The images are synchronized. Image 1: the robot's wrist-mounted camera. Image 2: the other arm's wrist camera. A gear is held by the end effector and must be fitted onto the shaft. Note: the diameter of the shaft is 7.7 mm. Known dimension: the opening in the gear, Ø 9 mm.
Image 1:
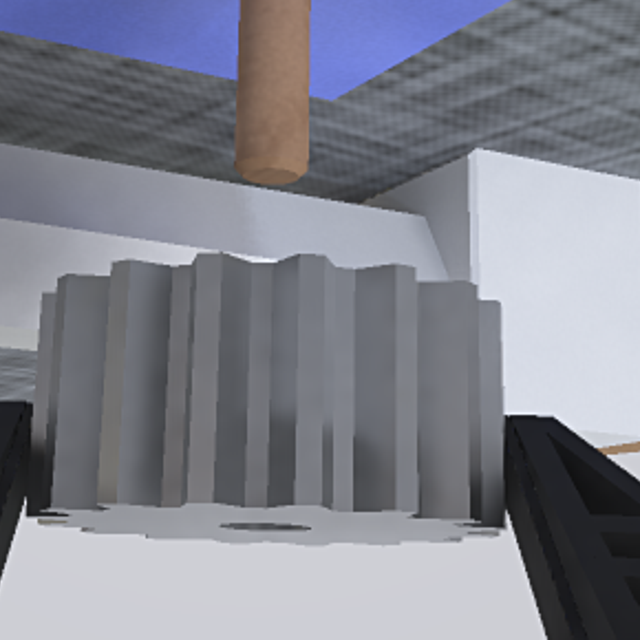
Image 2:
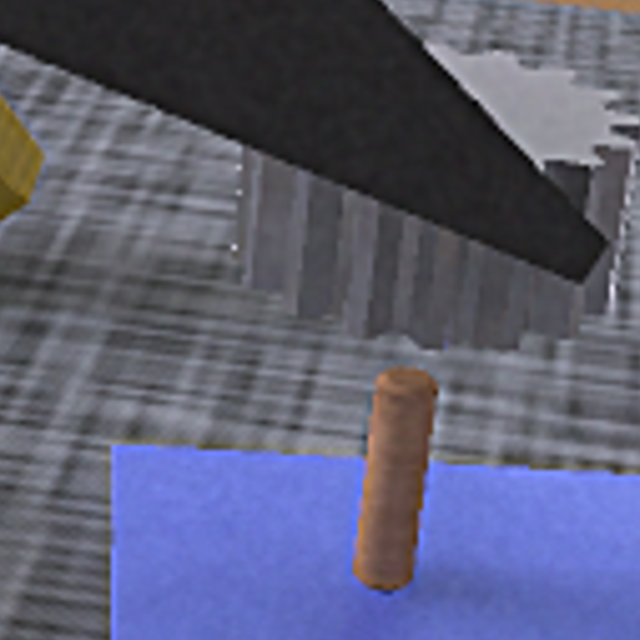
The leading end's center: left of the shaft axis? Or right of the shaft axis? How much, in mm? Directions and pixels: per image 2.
0.2 mm right
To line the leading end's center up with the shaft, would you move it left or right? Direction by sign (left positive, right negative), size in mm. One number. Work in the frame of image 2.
0.2
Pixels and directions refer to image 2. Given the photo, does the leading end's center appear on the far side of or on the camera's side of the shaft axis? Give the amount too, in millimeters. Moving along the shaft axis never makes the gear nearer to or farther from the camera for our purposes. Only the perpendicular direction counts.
0.5 mm to the far side
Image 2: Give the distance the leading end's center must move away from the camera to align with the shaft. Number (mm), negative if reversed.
-0.5
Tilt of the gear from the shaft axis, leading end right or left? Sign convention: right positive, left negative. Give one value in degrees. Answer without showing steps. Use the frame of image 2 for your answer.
0
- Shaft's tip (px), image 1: x=271, y=176
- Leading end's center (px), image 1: x=271, y=309
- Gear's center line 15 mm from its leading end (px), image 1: x=267, y=459
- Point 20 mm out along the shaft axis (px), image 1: x=266, y=368
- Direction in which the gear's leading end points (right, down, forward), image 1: [0.03, -0.94, 0.33]
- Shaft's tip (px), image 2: x=408, y=376
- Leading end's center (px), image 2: x=423, y=271
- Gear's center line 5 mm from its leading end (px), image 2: x=428, y=233
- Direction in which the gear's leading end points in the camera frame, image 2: [-0.07, 0.89, 0.45]
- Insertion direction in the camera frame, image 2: [-0.07, 0.89, 0.45]
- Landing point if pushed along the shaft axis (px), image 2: x=410, y=374
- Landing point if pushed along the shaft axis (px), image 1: x=273, y=177
